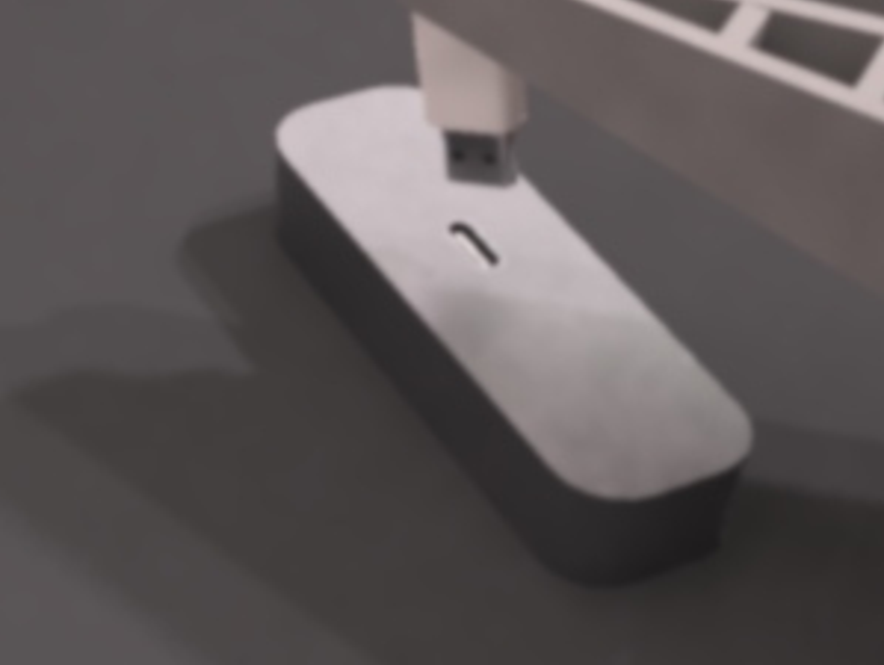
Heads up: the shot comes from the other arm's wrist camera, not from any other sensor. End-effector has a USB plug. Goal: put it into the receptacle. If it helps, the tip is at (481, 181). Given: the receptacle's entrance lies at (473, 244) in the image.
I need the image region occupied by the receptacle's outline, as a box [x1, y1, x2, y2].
[448, 222, 499, 267]

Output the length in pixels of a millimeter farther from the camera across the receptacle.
5.6

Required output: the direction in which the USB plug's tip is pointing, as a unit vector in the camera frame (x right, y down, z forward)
[0.13, 0.72, 0.69]

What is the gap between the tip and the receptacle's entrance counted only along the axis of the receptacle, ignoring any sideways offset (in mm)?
8.2 mm

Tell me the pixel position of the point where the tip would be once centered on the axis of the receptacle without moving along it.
(481, 181)

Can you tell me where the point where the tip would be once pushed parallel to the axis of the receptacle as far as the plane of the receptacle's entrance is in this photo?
(473, 244)

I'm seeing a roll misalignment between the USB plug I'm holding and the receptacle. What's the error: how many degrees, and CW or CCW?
35° CCW

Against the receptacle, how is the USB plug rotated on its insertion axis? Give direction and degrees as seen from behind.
Anticlockwise 35°

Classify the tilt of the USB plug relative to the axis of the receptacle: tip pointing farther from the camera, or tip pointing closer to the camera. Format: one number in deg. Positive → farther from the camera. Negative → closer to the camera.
-7

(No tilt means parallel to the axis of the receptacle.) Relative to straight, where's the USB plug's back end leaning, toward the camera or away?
It's leaning away from the camera.

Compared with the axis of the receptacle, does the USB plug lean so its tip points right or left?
right

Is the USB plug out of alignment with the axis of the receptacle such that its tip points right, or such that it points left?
right

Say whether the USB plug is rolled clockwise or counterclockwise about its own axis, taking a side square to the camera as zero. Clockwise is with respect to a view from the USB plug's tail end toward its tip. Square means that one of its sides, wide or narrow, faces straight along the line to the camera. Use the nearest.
clockwise

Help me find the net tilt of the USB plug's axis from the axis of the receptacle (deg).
14°
